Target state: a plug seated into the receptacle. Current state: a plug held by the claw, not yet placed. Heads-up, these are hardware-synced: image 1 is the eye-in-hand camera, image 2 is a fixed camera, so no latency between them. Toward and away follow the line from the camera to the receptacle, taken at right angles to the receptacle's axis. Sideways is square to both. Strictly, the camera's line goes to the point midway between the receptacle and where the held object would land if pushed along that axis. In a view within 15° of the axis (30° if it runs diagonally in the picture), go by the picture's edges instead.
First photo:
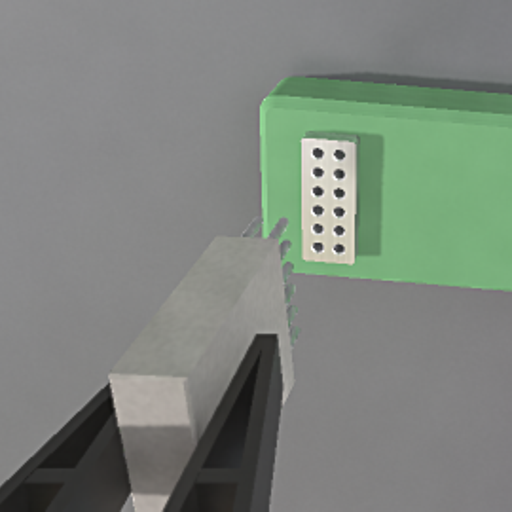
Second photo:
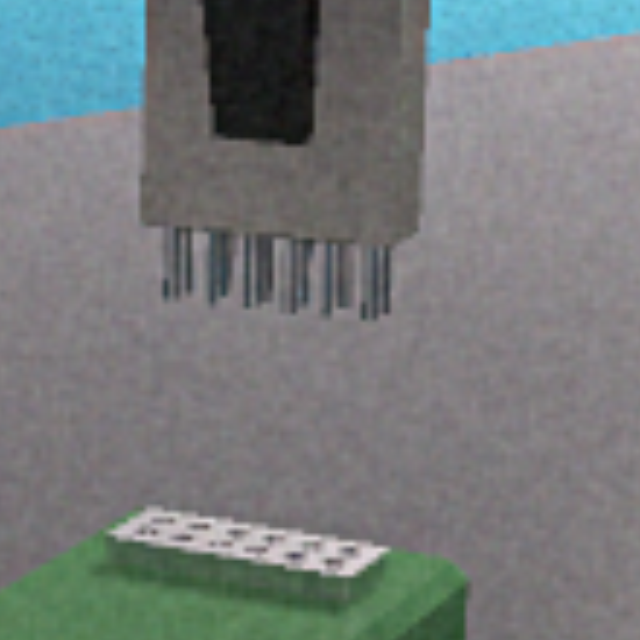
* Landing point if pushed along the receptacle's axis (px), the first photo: (324, 192)
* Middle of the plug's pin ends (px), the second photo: (276, 305)
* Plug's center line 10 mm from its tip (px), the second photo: (280, 188)
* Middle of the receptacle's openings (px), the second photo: (247, 541)
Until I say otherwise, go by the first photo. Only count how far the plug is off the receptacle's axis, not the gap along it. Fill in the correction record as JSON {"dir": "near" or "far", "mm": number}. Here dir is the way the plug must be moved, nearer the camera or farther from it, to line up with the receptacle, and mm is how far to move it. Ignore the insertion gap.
{"dir": "far", "mm": 1.3}
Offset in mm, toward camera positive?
1.3 mm
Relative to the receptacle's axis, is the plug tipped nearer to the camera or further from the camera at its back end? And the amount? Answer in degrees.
1° further
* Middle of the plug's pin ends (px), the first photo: (277, 276)
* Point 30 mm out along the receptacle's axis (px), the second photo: (258, 200)
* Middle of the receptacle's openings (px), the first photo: (328, 202)
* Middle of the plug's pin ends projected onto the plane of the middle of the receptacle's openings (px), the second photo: (268, 542)
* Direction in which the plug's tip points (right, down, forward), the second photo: [-0.02, 0.97, 0.24]
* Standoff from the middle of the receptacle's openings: 21.0 mm
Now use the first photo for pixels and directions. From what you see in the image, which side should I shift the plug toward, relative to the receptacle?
The right
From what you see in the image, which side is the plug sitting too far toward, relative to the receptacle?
The left
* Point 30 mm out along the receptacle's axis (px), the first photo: (256, 334)
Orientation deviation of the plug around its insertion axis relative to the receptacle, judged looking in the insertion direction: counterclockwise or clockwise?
counterclockwise
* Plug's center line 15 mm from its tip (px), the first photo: (227, 358)
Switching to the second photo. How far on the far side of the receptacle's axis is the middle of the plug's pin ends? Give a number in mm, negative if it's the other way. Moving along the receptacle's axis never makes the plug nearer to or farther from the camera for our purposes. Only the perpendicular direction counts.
-0.2
